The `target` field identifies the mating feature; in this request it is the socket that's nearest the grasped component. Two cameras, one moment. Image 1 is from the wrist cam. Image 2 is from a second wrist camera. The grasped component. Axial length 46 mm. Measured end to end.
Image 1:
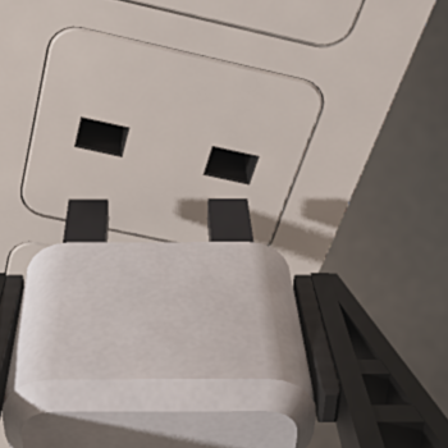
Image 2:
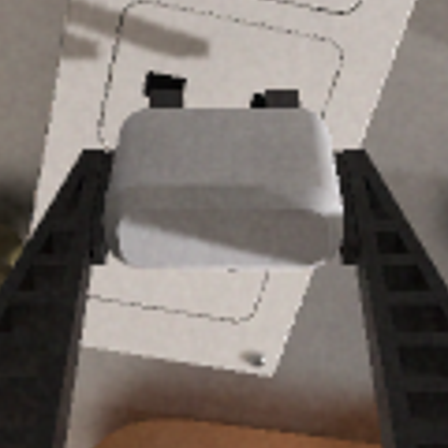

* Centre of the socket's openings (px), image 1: (167, 151)
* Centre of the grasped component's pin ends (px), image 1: (158, 207)
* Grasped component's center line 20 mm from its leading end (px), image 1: (158, 291)
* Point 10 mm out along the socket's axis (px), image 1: (166, 183)
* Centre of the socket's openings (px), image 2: (217, 97)
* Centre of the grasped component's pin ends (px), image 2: (224, 98)
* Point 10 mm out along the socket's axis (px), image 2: (217, 123)
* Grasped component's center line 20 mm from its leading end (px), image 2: (224, 150)
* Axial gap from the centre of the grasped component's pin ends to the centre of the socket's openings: 8.9 mm
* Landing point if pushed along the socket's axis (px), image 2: (223, 75)
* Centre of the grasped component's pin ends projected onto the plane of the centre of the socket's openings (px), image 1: (158, 177)

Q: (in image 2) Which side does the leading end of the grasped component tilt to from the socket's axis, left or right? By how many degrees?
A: 1° right

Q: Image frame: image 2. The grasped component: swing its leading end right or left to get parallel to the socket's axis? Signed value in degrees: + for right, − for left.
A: -1

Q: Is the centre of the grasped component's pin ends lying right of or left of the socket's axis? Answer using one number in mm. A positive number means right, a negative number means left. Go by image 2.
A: 1.4

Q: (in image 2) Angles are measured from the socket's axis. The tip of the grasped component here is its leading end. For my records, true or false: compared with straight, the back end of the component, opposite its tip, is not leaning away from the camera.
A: True

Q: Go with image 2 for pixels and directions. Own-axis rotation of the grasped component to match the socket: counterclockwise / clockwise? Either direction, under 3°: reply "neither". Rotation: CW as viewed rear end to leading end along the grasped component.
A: Clockwise

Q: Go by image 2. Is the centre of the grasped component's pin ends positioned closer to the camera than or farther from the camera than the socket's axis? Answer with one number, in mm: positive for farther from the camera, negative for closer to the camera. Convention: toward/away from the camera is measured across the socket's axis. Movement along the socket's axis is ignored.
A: -5.1

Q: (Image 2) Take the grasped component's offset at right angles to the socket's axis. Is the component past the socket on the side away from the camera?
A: No

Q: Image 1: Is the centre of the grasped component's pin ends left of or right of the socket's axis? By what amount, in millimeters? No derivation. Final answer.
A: 1.2 mm left

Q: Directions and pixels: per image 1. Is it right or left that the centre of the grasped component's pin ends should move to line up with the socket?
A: Right
